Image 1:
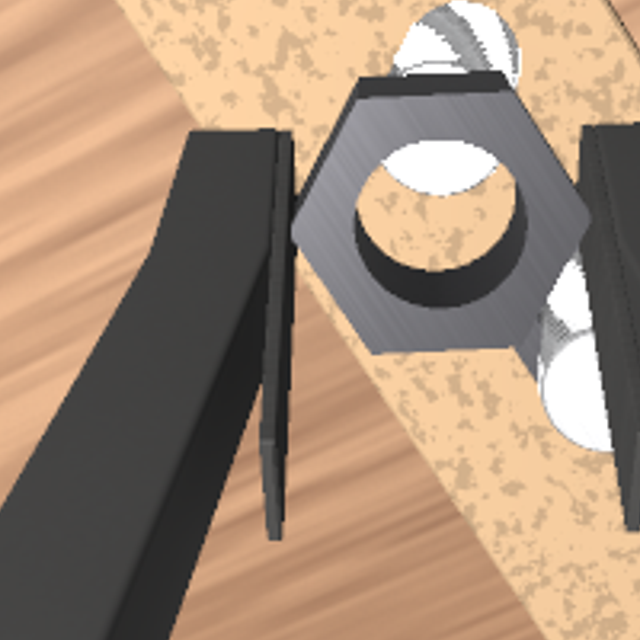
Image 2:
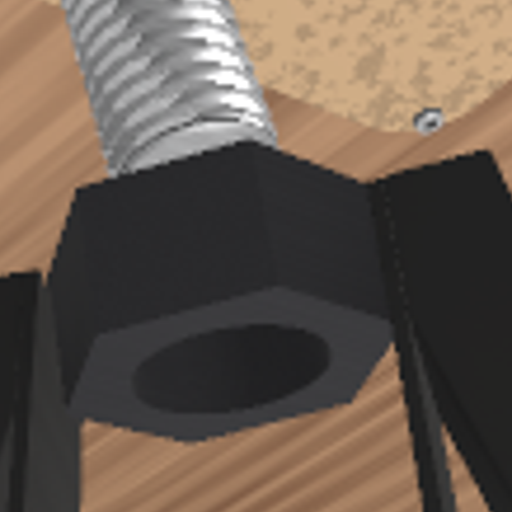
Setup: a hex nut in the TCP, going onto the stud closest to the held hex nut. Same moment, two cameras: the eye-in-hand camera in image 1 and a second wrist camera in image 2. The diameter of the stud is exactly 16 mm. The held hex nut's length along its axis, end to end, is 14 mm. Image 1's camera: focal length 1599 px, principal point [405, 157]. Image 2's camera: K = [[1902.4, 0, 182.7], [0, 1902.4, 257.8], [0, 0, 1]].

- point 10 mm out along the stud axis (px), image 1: [431, 152]
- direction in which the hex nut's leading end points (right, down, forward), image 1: [-0.02, -0.21, 0.98]
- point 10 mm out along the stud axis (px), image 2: [228, 269]
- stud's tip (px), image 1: [438, 129]
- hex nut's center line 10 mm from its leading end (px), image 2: [224, 332]
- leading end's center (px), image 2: [206, 229]
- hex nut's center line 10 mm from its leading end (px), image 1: [439, 216]
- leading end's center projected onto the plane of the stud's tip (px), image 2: [182, 152]
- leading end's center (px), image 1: [435, 193]

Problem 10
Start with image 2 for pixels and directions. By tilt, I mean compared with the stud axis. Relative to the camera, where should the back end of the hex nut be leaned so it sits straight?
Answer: Toward the camera

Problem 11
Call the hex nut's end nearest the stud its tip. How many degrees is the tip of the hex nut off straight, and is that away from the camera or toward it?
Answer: 3°, toward the camera
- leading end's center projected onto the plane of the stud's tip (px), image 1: [441, 172]

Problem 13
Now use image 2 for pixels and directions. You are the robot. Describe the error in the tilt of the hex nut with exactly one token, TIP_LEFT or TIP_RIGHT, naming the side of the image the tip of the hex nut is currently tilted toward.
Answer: TIP_RIGHT

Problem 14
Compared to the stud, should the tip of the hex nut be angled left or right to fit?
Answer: Left.
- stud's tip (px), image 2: [199, 178]

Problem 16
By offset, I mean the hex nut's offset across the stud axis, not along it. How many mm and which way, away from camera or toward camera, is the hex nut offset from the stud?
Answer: 5 mm toward the camera.

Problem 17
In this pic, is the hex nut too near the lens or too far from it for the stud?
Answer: Too near

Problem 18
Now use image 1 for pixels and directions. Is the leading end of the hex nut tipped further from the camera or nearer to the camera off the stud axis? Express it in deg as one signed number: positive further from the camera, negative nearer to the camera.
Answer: 4
